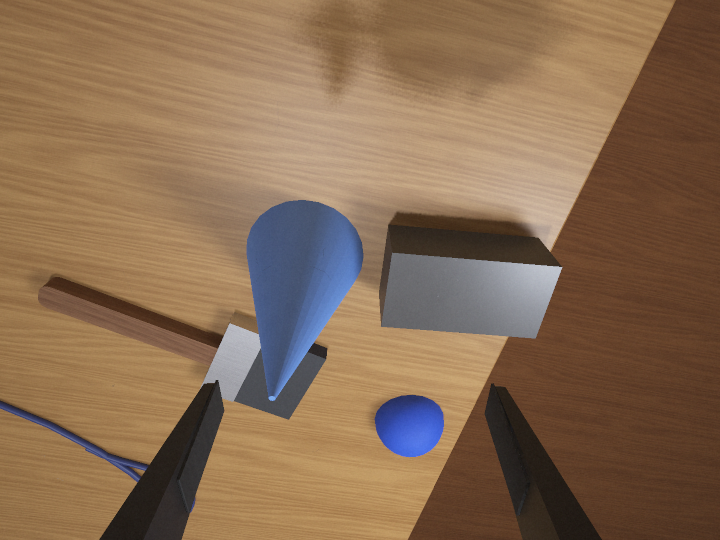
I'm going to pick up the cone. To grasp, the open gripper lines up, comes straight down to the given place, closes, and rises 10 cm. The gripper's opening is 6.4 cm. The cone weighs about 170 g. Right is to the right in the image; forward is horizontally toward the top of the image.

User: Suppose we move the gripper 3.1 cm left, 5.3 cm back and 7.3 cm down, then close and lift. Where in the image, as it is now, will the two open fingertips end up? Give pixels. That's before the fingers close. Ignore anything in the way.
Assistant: (216, 359) and (360, 360)

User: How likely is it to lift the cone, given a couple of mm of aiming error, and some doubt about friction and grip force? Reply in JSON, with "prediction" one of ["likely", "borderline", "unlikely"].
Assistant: {"prediction": "likely"}

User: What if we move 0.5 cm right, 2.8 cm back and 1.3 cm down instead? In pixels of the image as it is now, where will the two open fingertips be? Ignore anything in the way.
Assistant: (265, 430) and (479, 432)
